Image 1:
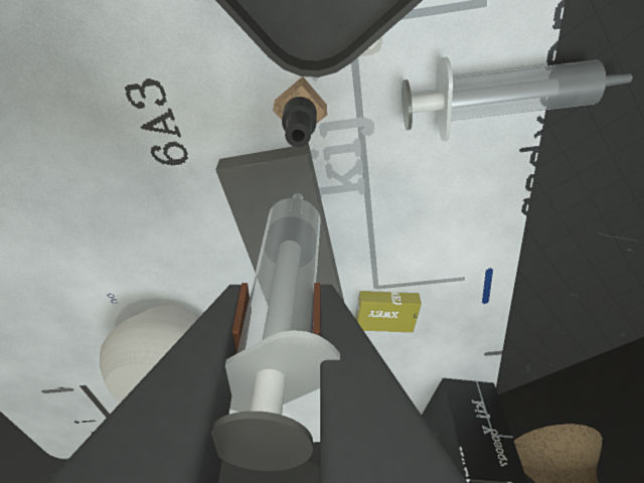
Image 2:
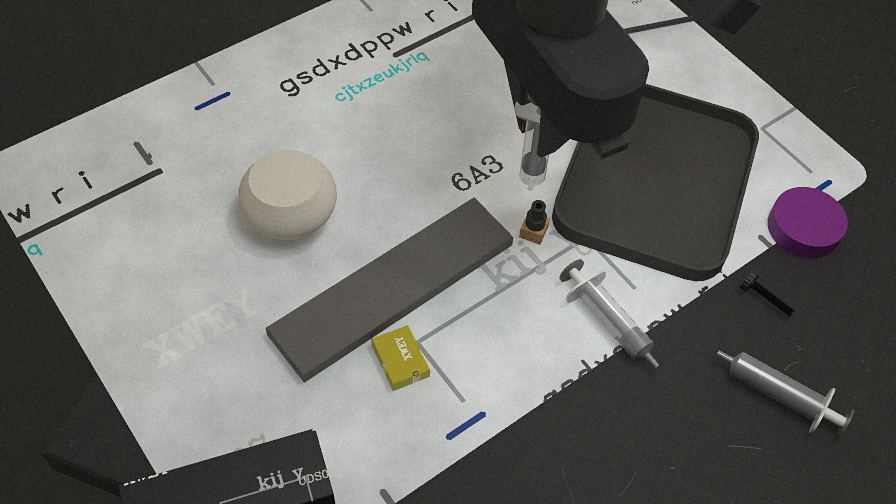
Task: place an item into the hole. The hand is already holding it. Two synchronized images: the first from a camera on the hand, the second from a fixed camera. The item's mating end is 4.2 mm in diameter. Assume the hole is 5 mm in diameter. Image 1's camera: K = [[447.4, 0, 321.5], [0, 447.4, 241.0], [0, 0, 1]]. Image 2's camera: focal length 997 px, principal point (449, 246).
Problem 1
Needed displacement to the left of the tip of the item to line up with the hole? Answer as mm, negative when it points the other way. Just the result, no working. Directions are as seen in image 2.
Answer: -8
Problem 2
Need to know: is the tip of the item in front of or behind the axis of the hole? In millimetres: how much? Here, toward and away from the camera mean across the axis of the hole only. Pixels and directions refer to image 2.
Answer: In front, 7 mm
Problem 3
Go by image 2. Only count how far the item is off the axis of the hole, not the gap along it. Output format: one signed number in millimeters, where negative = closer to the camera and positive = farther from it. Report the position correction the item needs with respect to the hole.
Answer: 7
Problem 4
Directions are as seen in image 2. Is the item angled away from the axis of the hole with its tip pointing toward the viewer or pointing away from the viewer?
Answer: Toward
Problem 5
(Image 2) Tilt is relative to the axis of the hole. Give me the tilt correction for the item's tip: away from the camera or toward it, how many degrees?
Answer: Away from the camera, 2°
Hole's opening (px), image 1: (297, 135)
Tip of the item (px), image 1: (297, 197)
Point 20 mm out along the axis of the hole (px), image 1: (295, 162)
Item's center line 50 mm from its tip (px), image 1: (281, 304)
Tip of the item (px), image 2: (530, 189)
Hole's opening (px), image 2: (538, 205)
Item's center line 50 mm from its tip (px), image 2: (538, 136)
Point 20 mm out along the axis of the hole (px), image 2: (542, 187)
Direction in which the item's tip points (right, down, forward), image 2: [-0.03, 0.58, 0.81]
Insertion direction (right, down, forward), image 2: [-0.04, 0.55, 0.83]
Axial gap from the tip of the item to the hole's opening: 26 mm
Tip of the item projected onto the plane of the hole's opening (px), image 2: (526, 212)
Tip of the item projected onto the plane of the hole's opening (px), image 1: (300, 160)
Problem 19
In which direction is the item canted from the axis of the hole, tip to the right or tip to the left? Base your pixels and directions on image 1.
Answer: Right
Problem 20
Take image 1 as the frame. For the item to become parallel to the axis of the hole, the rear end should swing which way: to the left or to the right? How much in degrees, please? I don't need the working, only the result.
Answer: Right, 2°
